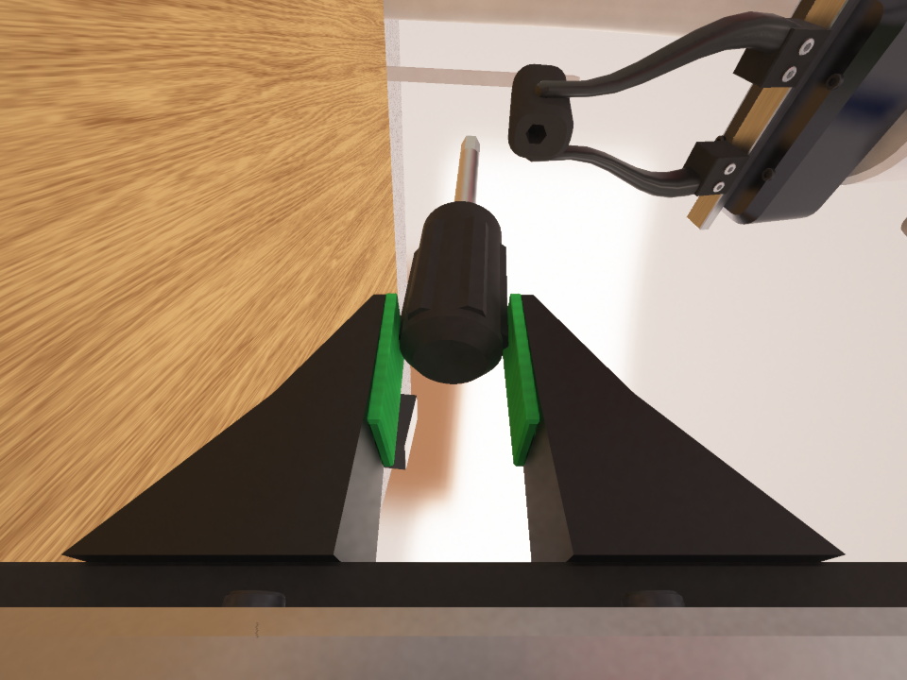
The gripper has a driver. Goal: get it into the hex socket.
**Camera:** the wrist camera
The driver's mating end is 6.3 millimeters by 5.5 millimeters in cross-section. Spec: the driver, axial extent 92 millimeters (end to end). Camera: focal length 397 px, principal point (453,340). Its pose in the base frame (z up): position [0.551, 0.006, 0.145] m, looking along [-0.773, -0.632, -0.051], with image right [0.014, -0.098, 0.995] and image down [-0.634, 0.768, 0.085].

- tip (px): (470,143)
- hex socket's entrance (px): (536,134)
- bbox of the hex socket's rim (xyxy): [525, 124, 546, 144]
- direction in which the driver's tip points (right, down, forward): [0.07, -0.77, 0.63]
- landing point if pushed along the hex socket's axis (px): (471,138)

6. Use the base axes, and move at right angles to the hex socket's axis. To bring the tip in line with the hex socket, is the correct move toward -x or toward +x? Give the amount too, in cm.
0.26 cm +x

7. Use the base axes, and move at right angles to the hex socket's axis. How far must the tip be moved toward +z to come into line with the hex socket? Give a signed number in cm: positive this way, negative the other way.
2.15

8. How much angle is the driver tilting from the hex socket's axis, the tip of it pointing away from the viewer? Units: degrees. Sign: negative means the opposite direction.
0

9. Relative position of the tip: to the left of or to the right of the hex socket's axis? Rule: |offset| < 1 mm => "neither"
left

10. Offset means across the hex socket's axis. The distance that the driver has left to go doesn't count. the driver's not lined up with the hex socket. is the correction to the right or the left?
to the right

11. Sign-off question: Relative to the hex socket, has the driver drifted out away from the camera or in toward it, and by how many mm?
Out away from the camera, 2.3 mm

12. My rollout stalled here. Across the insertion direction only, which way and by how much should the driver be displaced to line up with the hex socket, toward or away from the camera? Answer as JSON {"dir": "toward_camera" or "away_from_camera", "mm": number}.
{"dir": "toward_camera", "mm": 2.3}

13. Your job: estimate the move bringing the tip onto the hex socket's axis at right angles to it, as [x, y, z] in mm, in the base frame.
[2.6, 0.5, 21.5]

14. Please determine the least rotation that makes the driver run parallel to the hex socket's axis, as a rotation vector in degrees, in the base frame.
[-3, 0, 0]
